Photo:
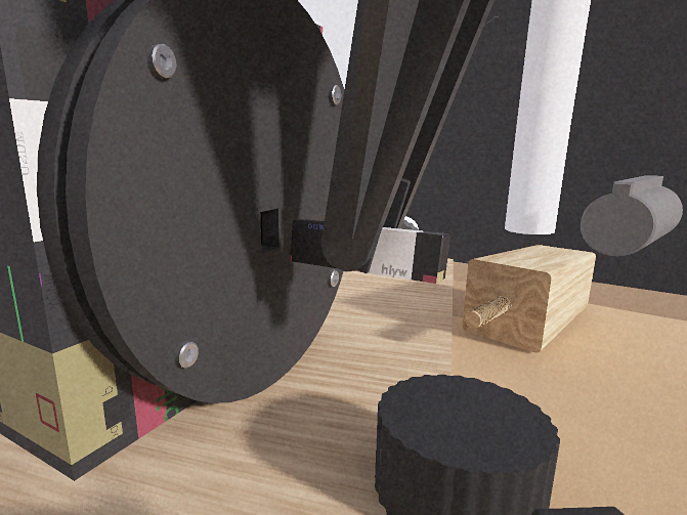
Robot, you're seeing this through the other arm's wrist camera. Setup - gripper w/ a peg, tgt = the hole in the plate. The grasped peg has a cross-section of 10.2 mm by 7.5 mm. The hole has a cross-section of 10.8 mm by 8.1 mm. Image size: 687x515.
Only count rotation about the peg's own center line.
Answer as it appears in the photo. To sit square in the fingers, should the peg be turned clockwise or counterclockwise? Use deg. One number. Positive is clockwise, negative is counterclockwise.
-11
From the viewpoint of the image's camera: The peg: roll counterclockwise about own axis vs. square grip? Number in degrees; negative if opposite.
-11
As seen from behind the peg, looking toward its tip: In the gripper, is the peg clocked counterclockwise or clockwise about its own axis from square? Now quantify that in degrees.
clockwise, 11 degrees
